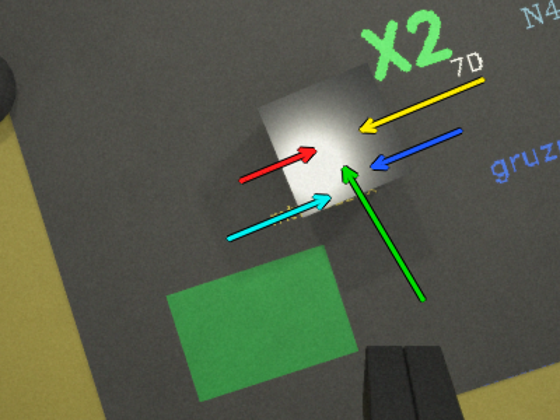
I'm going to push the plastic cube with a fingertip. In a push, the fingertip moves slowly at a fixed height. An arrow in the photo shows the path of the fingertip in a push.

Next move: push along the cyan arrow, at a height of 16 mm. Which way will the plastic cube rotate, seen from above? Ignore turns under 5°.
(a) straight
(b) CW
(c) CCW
c

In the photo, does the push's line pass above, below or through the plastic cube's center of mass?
Below it

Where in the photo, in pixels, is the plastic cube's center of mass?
[332, 143]

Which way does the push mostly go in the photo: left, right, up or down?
right

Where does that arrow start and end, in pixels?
From [229, 238] to [327, 197]
